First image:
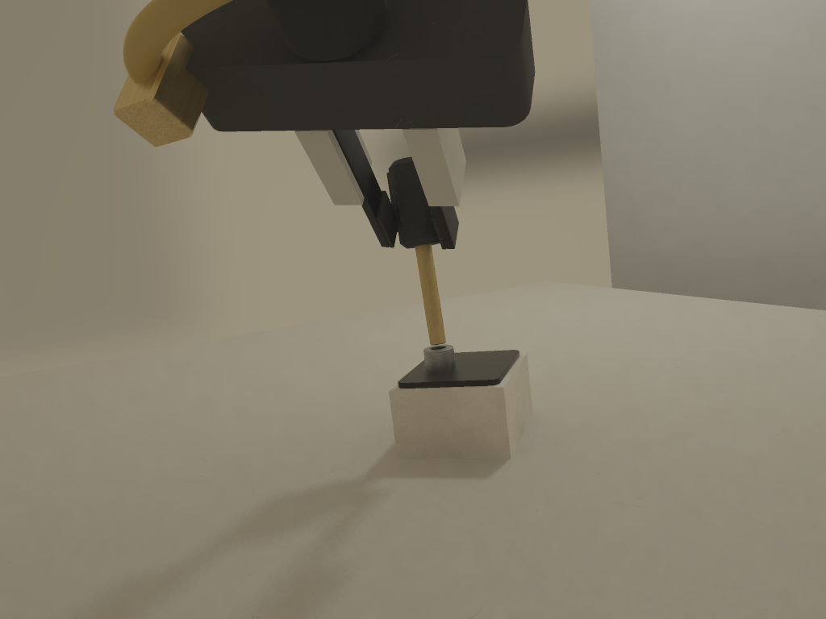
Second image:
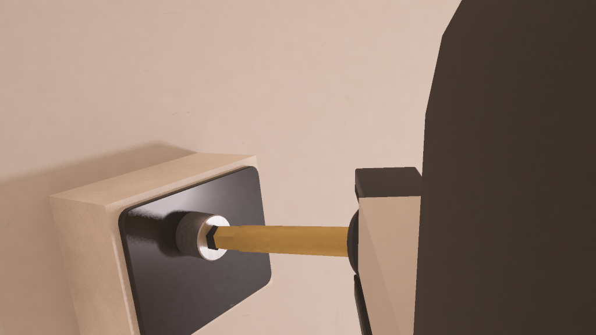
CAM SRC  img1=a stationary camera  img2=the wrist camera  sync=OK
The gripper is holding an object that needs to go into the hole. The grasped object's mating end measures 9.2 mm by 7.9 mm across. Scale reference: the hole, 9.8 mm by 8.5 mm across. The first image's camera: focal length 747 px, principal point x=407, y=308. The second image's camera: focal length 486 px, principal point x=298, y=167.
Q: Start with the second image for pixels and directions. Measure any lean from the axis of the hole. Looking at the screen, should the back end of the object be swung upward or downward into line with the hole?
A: downward
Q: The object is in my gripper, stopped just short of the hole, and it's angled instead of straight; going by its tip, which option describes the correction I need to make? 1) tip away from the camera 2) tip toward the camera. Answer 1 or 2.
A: 1
